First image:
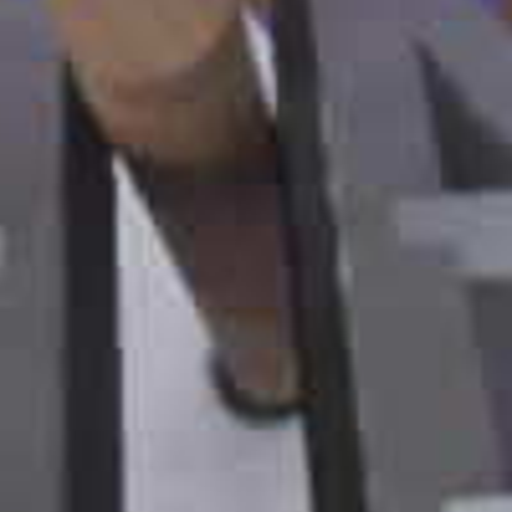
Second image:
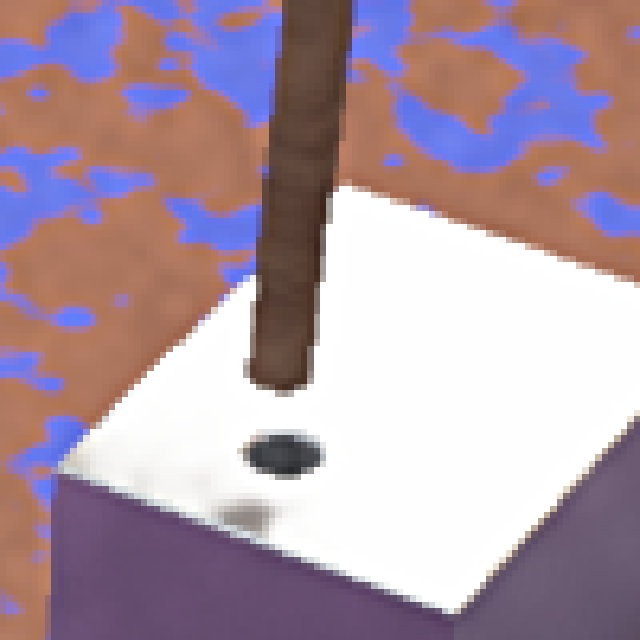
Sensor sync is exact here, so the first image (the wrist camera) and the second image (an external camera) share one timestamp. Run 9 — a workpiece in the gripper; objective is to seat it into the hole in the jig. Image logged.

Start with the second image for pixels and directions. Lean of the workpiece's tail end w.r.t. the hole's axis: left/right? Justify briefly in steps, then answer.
Leading end at [278, 377]
30 mm back along its center line: [317, 17]
If it were straight, that would be at [296, 32]
The difference has a component of 20.3 px right
At about 14.0 px/mm, that's 20.3 / 14.0 = 1.4 mm
Its tail end leans asin(1.4 / 30) = 3° that way, so its leading end points left
Answer: right
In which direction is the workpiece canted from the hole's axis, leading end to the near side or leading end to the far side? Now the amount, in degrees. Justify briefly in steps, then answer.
Leading end at [278, 377]
30 mm back along its center line: [317, 17]
If it were straight, that would be at [296, 32]
The difference has a component of 17.0 px to the far side
At about 7.45 px/mm, that's 17.0 / 7.45 = 2.3 mm
Its tail end leans asin(2.3 / 30) = 4° that way, so its leading end points to the near side
Answer: near side, 4°
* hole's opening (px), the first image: [266, 364]
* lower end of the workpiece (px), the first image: [277, 347]
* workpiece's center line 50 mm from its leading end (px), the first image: [165, 56]
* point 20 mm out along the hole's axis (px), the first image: [269, 266]
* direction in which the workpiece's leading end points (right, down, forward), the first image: [0.04, 0.35, 0.94]
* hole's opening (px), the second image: [284, 452]
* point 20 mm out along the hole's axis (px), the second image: [295, 226]
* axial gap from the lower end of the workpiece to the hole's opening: 6.5 mm
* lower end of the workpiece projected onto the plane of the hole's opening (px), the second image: [275, 449]
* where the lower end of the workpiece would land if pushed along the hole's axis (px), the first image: [275, 376]
